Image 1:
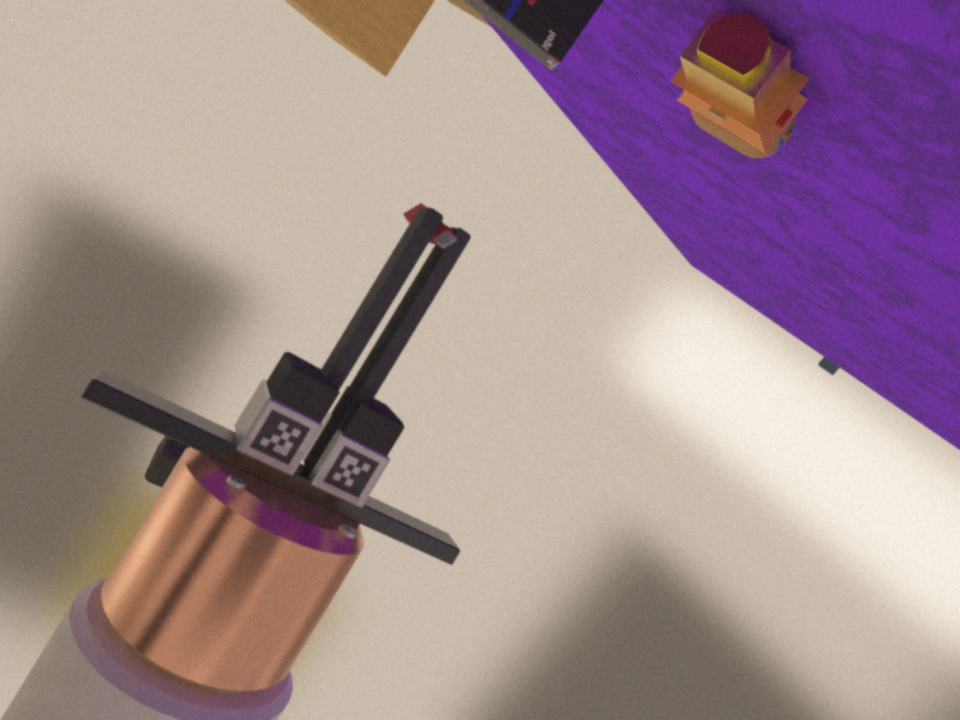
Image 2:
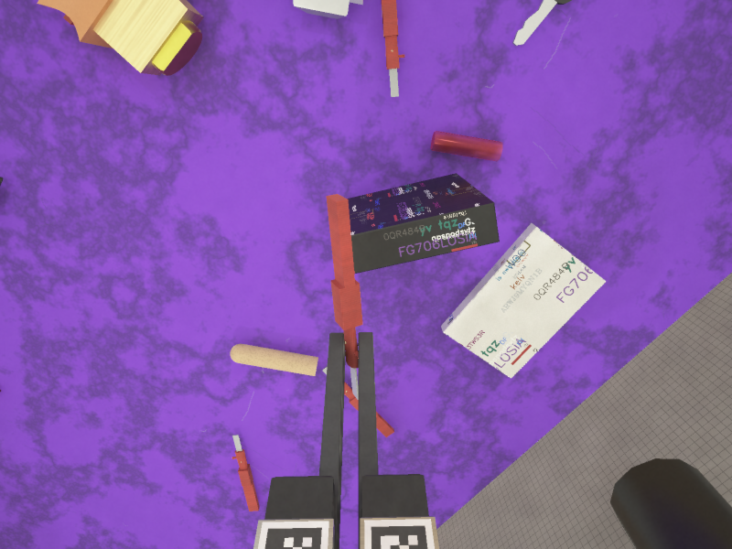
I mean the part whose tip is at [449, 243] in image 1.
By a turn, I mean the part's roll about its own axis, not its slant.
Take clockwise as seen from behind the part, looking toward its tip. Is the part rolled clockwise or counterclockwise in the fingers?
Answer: counterclockwise
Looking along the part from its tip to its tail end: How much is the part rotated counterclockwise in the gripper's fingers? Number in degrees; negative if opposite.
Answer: -25.2
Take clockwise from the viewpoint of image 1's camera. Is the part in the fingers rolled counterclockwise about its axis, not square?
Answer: no
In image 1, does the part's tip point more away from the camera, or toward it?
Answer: toward
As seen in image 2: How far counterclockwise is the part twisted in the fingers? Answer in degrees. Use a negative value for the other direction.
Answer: 25.2
